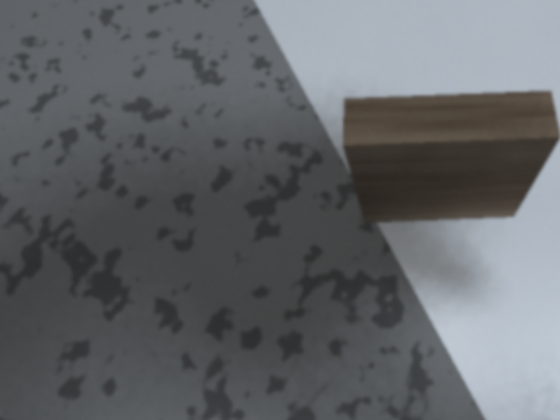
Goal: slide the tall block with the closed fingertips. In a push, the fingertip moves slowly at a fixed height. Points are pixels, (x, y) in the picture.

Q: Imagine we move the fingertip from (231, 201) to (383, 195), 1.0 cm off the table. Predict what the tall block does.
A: It slides along with almost no turn.
